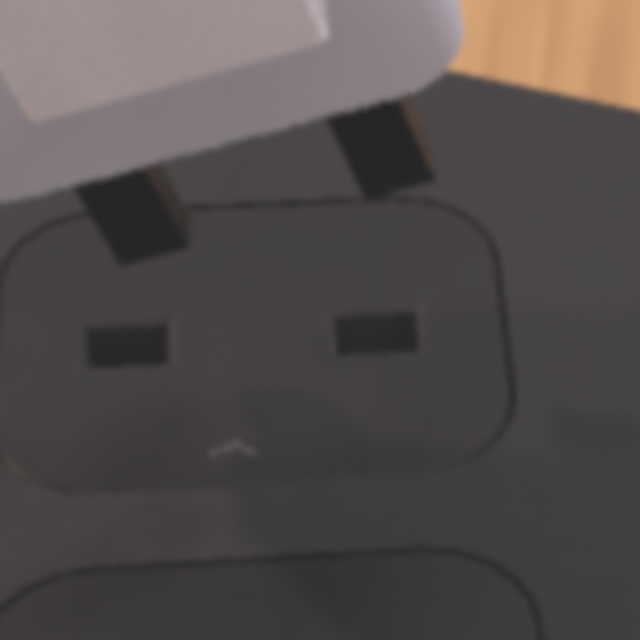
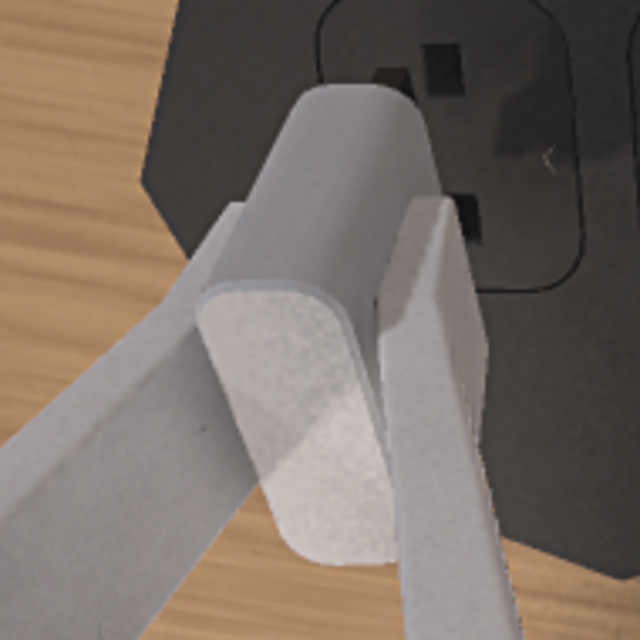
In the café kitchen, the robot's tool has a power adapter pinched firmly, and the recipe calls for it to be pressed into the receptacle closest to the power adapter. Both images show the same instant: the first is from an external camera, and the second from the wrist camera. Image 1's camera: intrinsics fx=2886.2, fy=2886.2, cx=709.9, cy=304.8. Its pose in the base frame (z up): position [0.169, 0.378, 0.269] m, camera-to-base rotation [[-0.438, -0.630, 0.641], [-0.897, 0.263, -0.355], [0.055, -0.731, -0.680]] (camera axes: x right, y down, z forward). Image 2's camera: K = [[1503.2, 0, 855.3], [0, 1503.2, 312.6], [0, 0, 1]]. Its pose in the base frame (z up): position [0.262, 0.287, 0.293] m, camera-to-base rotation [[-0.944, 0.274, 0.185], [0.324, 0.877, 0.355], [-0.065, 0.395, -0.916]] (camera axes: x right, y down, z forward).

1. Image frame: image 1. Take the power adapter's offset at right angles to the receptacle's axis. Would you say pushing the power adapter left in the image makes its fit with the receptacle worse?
No
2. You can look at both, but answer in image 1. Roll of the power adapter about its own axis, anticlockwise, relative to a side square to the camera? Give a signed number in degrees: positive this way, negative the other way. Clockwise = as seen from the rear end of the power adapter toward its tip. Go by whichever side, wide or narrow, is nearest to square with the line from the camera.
-17
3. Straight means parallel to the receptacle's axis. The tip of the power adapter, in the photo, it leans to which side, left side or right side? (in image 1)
right
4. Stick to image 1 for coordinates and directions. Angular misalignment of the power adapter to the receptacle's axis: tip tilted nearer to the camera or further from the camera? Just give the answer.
Further
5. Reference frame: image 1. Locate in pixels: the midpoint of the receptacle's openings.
(252, 336)
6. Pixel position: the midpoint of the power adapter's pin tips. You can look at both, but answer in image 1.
(278, 211)
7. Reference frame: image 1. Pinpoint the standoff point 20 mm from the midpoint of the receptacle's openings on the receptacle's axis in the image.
(240, 165)
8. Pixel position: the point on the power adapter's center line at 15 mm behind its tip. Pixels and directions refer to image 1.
(216, 91)
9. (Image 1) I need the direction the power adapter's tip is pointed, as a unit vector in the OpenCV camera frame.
[0.23, 0.63, 0.74]
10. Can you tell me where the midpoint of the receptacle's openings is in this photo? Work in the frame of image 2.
(452, 146)
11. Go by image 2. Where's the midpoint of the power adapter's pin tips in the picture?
(416, 157)
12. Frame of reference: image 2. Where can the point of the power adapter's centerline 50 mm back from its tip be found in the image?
(319, 418)
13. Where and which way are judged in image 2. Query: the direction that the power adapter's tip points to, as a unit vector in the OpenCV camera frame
[-0.01, -0.65, 0.76]
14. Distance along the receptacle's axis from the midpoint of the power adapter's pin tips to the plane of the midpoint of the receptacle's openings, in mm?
15 mm
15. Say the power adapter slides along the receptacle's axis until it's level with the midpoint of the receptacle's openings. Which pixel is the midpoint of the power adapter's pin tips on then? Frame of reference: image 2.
(450, 126)
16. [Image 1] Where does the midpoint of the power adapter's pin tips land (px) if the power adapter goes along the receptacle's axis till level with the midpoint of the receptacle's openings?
(286, 335)
